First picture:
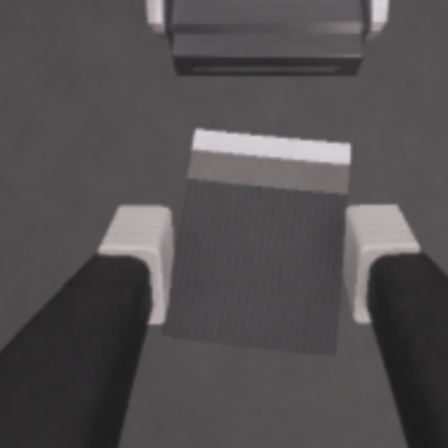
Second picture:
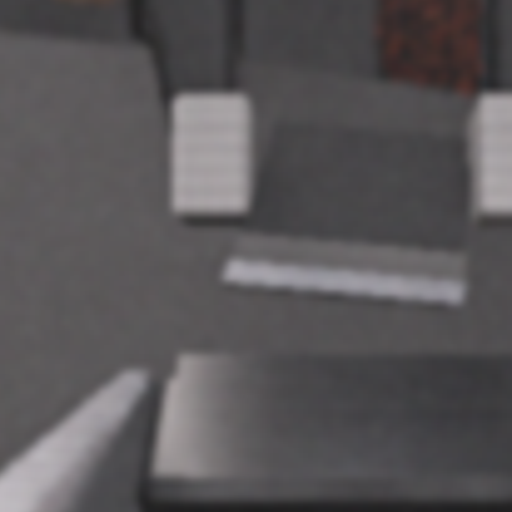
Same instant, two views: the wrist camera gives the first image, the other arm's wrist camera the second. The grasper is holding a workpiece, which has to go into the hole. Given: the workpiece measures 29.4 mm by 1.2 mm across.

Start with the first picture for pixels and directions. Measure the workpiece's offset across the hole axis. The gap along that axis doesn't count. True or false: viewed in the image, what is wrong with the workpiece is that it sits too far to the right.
True

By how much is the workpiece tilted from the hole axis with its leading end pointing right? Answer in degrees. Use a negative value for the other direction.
6.9

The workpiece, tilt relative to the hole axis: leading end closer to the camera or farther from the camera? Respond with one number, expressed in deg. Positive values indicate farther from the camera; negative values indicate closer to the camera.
6.2

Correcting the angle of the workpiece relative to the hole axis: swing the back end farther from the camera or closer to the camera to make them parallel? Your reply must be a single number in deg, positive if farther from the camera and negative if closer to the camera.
6.2

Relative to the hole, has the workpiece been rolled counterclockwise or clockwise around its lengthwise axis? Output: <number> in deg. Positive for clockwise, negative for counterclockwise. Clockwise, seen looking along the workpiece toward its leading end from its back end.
-1.7

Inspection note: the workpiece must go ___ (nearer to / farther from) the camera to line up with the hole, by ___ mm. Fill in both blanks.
Farther from, 2.3 mm
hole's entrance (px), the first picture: [267, 67]
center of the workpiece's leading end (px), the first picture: [272, 138]
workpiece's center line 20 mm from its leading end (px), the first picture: [260, 240]
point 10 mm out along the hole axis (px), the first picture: [268, 113]
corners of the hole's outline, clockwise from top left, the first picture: [192, 65], [342, 64], [341, 69], [193, 69]
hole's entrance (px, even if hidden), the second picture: [347, 388]
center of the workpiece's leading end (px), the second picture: [341, 294]
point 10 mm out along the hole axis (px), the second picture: [347, 337]
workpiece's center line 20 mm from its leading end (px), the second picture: [360, 203]
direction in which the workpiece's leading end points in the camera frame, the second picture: [-0.12, 0.69, -0.71]
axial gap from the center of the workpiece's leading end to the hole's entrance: 16.0 mm
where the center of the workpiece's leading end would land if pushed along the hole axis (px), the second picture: [341, 372]
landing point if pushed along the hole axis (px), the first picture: [271, 62]
